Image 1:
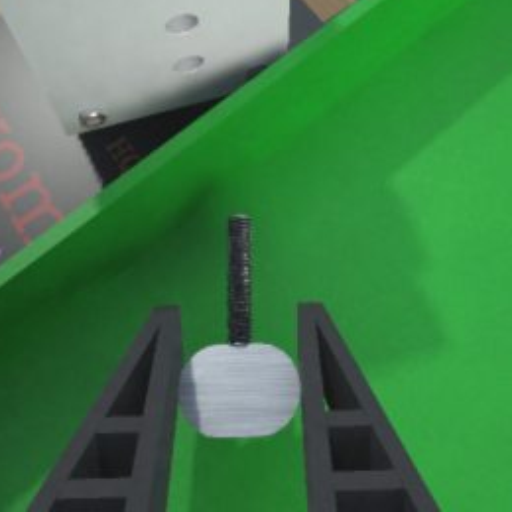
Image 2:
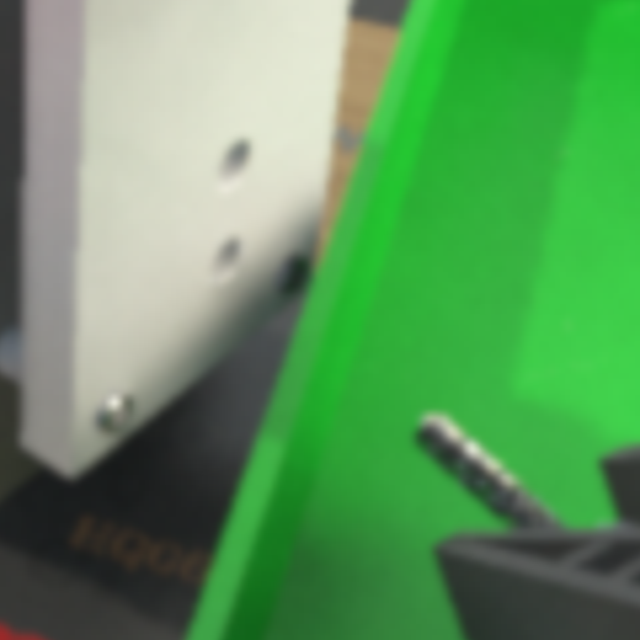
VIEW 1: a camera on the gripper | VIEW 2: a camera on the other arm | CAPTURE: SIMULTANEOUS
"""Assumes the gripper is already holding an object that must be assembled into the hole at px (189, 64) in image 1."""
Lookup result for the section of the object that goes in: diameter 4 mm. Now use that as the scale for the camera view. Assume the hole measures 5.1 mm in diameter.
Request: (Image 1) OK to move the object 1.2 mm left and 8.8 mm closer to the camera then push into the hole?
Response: No. Swing the object's back end 14.9° right, pivoting on its tip. Then make that move, and slide it straight in.
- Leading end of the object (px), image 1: [239, 218]
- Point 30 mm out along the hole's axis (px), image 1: [236, 236]
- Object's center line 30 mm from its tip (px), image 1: [239, 428]
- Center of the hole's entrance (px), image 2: [226, 260]
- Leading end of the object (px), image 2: [427, 430]
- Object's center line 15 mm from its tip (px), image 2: [533, 523]
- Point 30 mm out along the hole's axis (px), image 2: [476, 398]
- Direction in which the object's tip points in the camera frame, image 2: [-0.54, -0.52, 0.66]
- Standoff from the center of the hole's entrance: 24.7 mm
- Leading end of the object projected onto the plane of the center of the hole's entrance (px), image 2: [230, 317]
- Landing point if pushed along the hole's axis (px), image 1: [202, 87]
